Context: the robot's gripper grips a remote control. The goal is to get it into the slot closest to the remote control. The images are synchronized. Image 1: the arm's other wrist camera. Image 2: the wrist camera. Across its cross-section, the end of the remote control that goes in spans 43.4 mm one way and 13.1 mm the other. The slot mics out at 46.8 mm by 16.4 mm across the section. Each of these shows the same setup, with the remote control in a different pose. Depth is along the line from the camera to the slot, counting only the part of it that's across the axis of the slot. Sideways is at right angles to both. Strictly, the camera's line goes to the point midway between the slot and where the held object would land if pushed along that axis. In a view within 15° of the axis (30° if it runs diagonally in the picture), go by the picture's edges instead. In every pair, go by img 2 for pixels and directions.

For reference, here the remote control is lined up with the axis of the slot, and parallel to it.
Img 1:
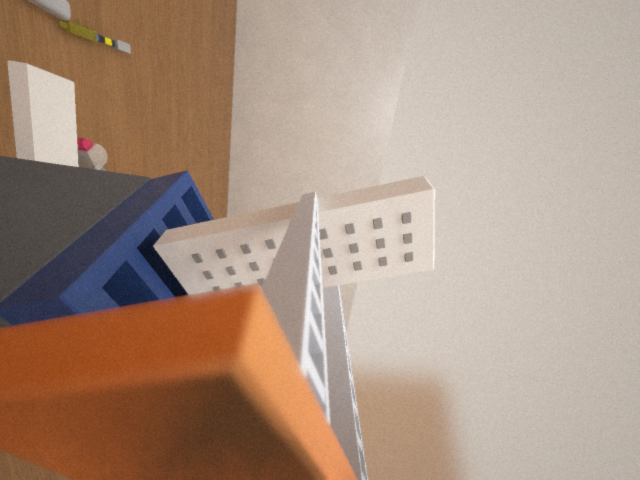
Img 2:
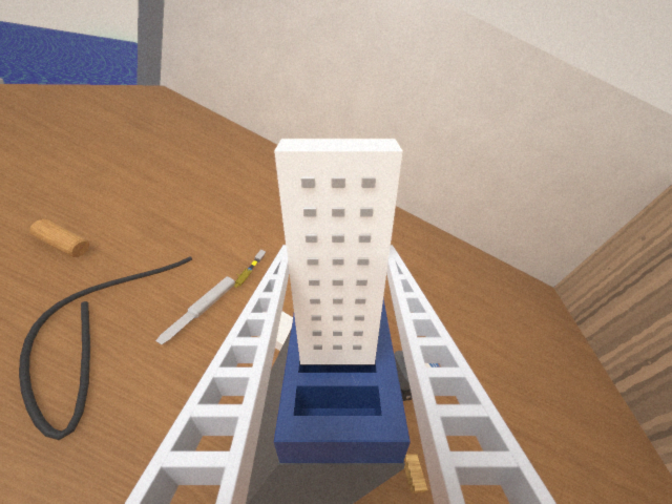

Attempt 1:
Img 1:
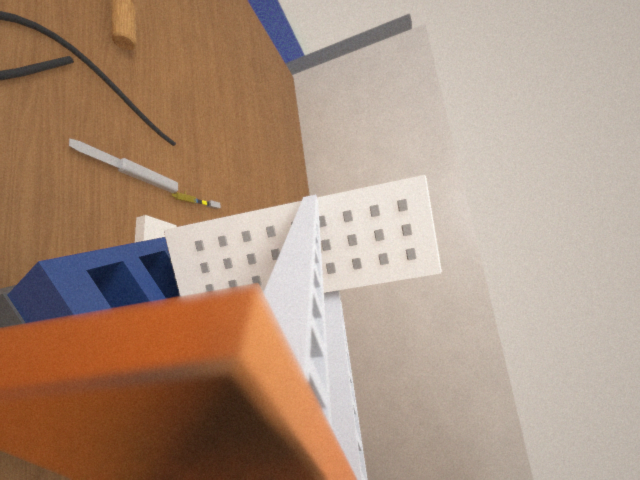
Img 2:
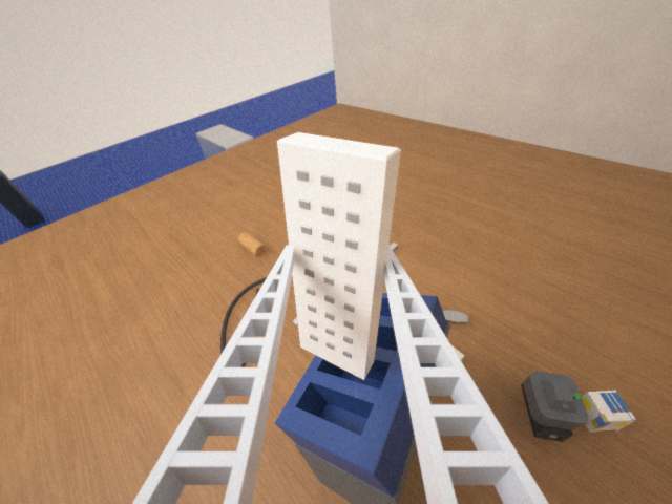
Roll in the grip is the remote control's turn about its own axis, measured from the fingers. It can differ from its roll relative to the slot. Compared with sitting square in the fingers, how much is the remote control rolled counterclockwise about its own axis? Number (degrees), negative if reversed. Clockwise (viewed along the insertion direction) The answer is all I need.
-30
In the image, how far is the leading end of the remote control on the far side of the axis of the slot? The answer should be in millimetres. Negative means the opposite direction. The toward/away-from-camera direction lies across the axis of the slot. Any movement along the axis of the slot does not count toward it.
5.6
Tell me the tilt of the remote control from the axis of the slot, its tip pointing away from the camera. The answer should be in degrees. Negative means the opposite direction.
16
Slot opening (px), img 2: [351, 366]
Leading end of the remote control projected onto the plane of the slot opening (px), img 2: [343, 364]
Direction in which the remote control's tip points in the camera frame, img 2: [0.00, 0.81, 0.59]
